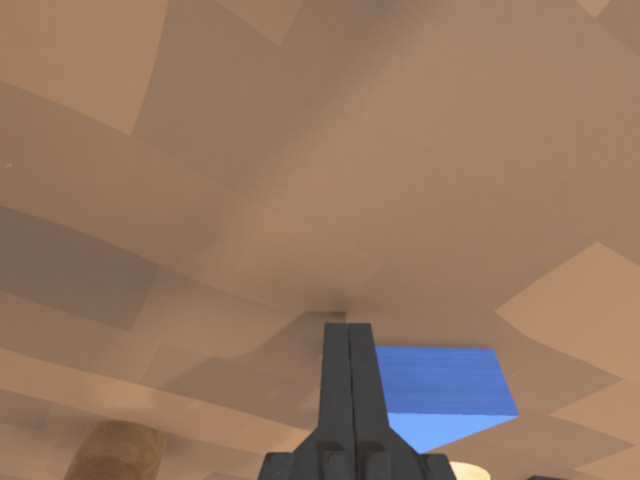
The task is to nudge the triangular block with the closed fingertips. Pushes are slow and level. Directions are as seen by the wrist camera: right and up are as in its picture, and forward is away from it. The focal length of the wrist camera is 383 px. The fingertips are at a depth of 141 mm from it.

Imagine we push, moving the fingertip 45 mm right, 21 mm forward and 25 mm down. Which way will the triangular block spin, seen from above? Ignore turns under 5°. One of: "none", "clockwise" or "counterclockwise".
clockwise
